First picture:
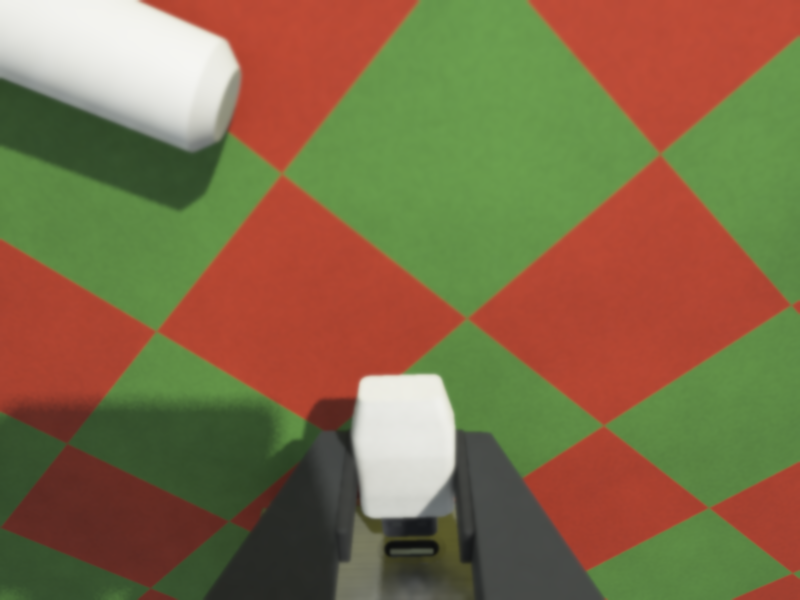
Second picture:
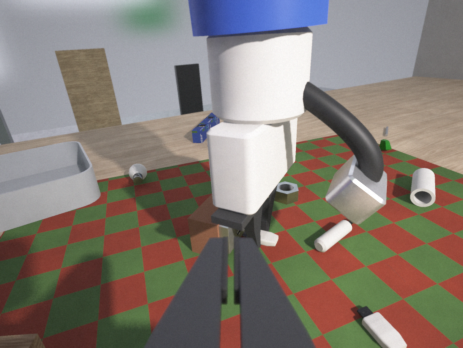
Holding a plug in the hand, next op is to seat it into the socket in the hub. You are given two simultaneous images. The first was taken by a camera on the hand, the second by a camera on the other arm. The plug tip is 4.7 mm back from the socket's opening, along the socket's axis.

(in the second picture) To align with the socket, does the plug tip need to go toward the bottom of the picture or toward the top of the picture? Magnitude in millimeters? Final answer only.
0.0 mm
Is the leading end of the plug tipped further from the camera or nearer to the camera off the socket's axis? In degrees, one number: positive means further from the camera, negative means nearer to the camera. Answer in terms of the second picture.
0
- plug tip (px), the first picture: (410,530)
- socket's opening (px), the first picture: (411,548)
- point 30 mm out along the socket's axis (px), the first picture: (401,408)
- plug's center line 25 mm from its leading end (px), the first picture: (402,409)
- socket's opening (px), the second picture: (239,231)
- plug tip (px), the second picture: (244,232)
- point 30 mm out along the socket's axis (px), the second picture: (272,239)
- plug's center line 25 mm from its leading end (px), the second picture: (272,239)
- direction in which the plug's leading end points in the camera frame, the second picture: [-0.90, -0.14, 0.40]
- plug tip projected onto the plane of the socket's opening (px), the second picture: (239,231)
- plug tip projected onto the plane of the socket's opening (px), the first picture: (411,548)
